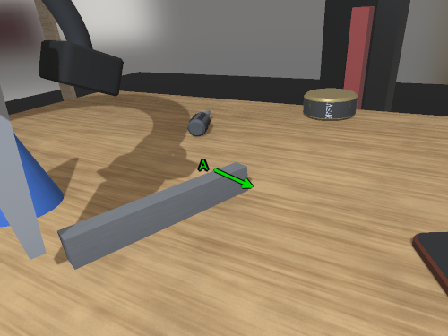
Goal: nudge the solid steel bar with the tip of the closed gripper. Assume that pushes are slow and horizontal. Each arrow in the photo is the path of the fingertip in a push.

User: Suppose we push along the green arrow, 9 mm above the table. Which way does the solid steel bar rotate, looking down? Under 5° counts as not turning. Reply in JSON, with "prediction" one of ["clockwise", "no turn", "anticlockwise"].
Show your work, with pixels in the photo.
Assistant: The push goes from [215, 170] to [250, 186].
In the photo, it goes mostly right.
The center of mass is at [168, 207].
The push's line passes above the center of mass.
Pushing right, above the center of mass, turns it clockwise.
Answer: {"prediction": "clockwise"}
